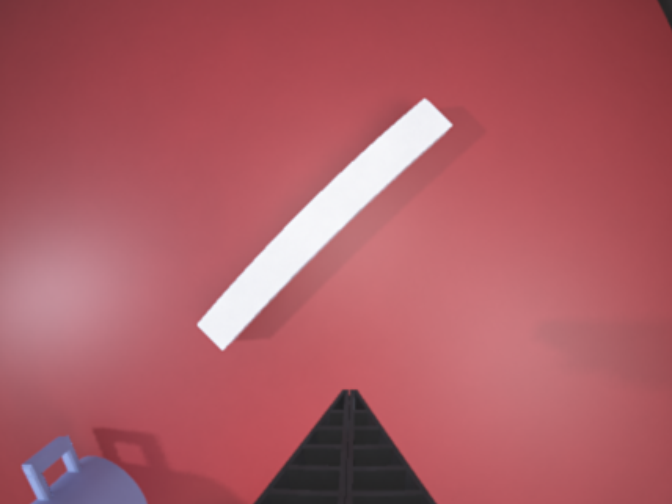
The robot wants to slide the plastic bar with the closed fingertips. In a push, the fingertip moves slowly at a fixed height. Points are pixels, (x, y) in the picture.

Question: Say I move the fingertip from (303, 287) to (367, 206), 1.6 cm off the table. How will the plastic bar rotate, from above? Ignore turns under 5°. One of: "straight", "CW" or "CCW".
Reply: straight
